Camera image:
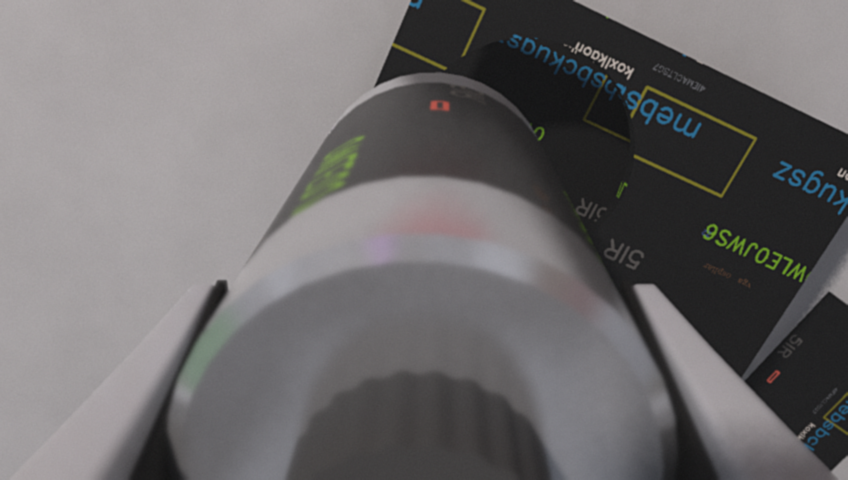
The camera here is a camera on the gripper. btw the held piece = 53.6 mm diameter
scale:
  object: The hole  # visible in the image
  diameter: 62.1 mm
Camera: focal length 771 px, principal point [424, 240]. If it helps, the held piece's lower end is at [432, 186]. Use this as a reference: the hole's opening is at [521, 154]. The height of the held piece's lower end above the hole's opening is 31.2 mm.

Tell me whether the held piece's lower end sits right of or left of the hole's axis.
Left

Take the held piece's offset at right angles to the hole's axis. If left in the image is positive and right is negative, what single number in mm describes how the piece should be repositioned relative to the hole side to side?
-24.6 mm

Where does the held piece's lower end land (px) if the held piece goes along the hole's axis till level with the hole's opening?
[431, 157]

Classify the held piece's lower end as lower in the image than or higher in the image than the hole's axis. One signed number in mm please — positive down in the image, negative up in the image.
0.8

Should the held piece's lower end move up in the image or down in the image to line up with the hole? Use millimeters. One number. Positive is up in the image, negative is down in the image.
0.8

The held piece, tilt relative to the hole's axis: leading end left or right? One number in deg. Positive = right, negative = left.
1.3

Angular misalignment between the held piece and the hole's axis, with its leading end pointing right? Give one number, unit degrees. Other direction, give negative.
1.3

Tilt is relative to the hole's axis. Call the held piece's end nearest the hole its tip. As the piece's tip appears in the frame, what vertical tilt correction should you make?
Tip tilted down

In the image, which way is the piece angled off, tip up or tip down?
Tip up

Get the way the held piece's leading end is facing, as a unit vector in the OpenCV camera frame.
[0.02, -0.35, 0.94]
